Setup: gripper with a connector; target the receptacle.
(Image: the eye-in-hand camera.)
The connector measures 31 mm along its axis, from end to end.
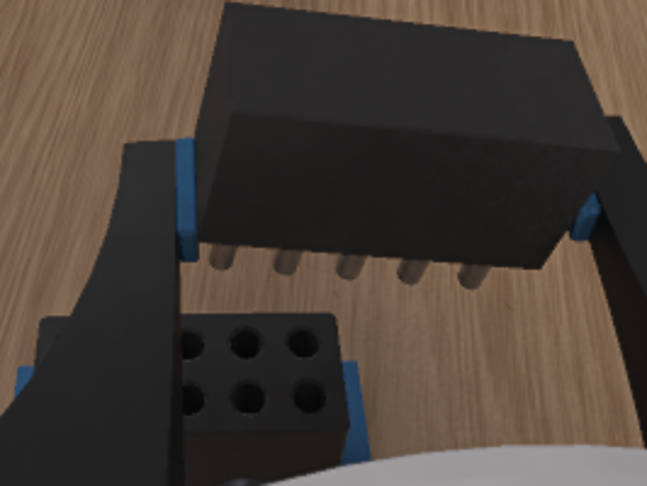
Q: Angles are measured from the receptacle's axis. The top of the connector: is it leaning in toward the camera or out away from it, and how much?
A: Out away from the camera, 2 degrees
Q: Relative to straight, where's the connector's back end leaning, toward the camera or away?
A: It's leaning away from the camera.
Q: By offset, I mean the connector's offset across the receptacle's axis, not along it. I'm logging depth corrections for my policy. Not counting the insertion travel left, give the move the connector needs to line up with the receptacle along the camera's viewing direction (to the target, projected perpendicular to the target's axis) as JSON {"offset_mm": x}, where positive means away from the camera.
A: {"offset_mm": -9.7}
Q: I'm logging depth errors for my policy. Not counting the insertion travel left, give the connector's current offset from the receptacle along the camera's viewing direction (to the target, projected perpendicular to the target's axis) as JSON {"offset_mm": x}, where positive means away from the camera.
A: {"offset_mm": 9.7}
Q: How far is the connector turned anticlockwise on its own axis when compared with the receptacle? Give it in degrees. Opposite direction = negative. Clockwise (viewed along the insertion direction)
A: 0
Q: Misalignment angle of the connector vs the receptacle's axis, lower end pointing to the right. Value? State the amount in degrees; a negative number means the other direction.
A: -9
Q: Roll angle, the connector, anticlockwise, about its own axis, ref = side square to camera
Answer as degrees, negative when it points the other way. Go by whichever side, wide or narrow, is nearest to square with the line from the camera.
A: 25
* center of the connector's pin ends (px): (343, 243)
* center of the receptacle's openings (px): (188, 370)
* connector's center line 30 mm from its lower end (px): (415, 77)
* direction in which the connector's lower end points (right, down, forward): [-0.17, 0.72, 0.68]
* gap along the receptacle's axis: 18.9 mm
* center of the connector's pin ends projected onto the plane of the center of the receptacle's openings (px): (329, 323)
